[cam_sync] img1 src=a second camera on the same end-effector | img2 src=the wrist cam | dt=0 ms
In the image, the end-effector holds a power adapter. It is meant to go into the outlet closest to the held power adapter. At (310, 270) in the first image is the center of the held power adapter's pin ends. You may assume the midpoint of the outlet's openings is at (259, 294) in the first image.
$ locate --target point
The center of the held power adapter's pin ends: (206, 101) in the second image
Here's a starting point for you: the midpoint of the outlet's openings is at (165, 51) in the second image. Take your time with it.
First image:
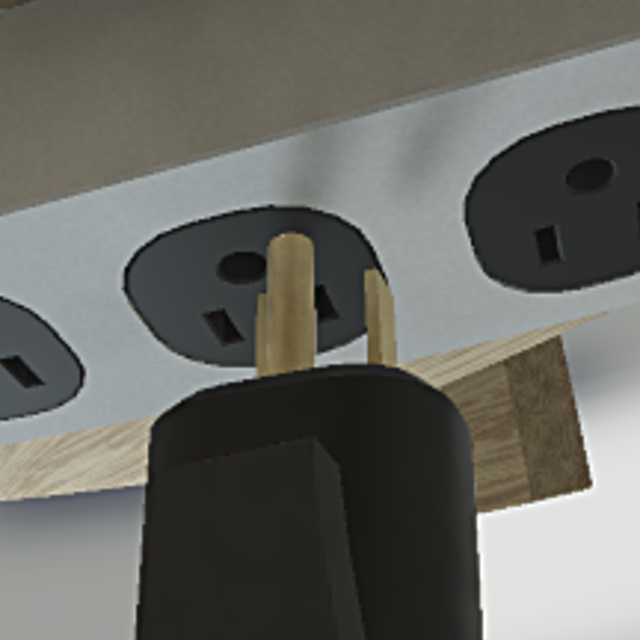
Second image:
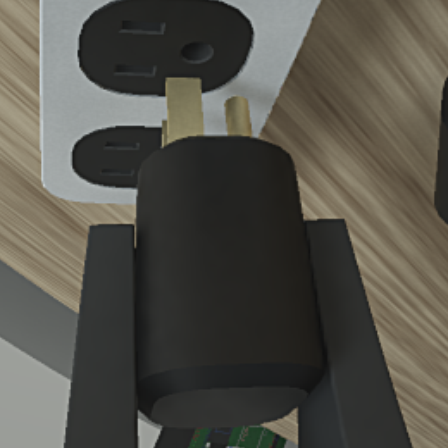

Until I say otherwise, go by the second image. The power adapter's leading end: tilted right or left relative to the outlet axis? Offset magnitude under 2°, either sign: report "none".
none
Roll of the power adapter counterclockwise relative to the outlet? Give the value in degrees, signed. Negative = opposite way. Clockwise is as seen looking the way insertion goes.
+4.0
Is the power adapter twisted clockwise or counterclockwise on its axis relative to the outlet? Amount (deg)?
4.0° counterclockwise
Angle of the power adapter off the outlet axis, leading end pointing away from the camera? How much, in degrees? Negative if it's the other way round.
+5.3
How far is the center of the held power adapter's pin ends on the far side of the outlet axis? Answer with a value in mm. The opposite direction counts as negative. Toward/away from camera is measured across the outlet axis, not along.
+10
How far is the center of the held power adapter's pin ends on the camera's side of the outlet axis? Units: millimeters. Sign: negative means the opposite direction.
-10
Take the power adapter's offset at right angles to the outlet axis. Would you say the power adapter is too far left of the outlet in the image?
No
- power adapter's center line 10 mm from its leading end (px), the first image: (311, 350)
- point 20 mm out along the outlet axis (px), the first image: (269, 442)
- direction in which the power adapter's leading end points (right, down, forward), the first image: [0.06, -0.78, 0.62]
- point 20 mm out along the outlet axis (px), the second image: (170, 143)
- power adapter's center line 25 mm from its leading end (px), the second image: (214, 212)
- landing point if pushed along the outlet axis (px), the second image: (204, 81)
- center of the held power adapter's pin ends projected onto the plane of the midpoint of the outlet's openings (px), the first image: (306, 235)
